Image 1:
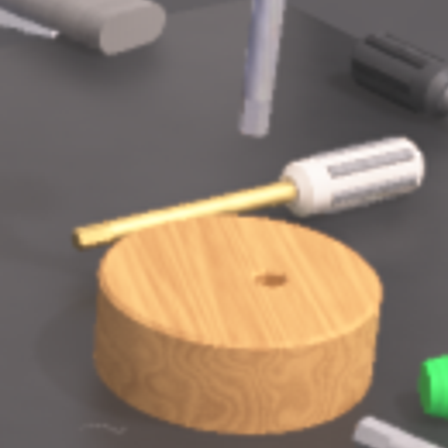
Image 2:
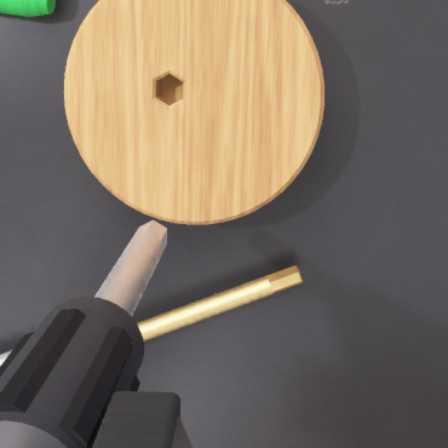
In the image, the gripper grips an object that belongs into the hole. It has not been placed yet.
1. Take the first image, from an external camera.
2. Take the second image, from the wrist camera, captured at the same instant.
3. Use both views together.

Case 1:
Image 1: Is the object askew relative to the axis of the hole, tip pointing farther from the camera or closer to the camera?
Closer

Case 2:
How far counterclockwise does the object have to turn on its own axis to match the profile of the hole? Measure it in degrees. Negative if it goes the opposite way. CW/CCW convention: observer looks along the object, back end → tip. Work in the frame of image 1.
-1

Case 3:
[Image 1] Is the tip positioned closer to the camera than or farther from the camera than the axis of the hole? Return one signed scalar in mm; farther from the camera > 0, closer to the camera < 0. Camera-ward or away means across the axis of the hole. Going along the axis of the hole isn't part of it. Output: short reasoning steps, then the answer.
Tip at (252, 132), hole at (269, 278)
Gap along the axis ≈ 25.1 mm
Pushed straight in, it lands at (244, 218)
Its miss has a component of 57.2 px farther from the camera
Scale that way ≈ 1.7 px/mm
Offset = 57.2 / 1.7 = 33.6 mm
Final answer: 33.6

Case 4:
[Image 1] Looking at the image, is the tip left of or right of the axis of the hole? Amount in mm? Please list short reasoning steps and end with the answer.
Tip at (252, 132), hole at (269, 278)
Gap along the axis ≈ 25.1 mm
Pushed straight in, it lands at (244, 218)
Its miss has a component of 30.1 px left
Scale that way ≈ 3.85 px/mm
Offset = 30.1 / 3.85 = 7.8 mm
Final answer: 7.8 mm left

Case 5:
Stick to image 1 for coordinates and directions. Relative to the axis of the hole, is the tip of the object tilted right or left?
Left

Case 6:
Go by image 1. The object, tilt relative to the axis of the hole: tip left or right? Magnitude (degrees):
2 degrees left

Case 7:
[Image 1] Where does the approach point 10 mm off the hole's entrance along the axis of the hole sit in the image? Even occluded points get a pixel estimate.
(272, 242)

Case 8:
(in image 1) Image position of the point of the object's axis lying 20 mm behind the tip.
(261, 59)

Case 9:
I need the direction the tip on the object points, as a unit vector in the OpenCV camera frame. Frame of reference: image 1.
[-0.13, 0.94, 0.32]

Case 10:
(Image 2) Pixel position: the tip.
(153, 234)

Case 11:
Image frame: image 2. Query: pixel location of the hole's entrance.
(169, 89)

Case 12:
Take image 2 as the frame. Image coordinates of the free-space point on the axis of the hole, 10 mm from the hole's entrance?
(165, 91)

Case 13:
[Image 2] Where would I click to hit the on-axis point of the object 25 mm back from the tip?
(133, 271)

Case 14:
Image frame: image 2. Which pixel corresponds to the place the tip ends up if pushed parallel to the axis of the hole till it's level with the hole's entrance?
(164, 213)

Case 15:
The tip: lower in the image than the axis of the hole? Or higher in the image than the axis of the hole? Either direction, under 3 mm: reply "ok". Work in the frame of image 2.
Lower

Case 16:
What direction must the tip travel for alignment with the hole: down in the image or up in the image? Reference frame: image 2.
Up

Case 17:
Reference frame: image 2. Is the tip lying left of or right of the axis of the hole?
Left

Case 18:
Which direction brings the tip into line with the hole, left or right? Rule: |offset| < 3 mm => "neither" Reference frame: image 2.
neither
